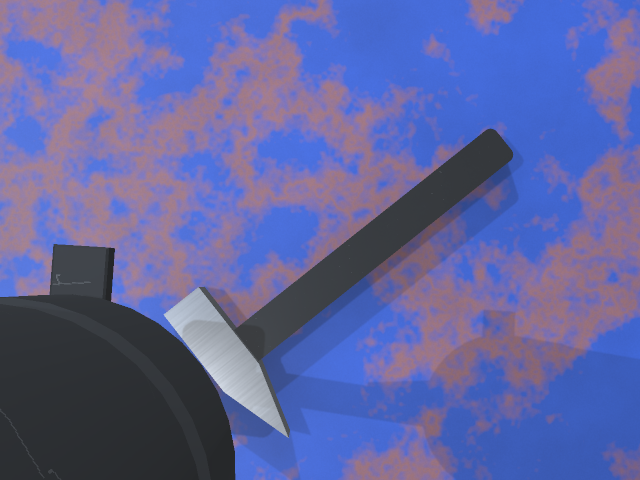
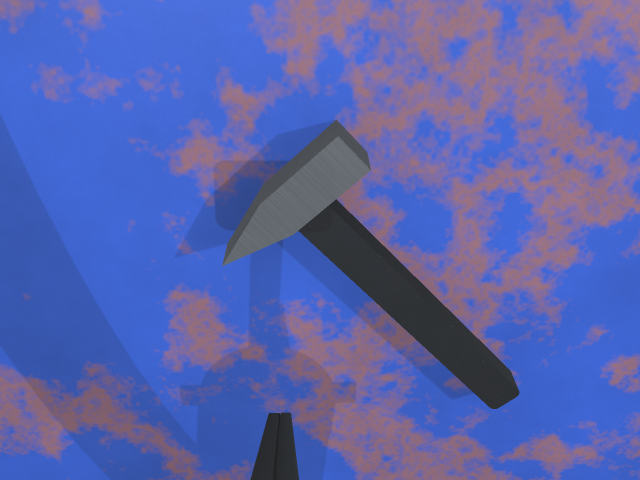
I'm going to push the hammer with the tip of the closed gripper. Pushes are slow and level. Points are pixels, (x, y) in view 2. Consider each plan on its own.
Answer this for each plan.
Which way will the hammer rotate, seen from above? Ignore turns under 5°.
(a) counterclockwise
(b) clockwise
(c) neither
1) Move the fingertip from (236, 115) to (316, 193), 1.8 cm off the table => b
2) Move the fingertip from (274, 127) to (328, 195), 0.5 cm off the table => b
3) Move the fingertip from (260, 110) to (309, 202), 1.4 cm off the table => c
